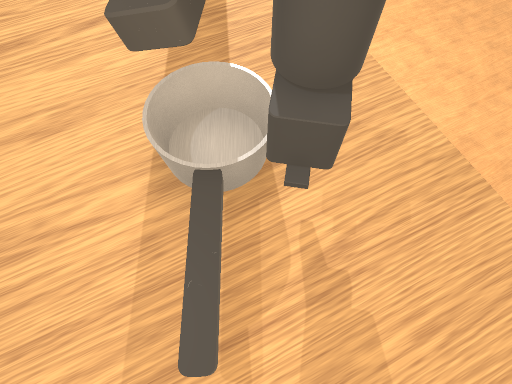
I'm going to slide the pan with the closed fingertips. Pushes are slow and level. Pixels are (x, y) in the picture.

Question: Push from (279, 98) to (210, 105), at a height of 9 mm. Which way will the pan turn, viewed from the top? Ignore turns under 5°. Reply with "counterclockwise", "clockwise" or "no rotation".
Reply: counterclockwise
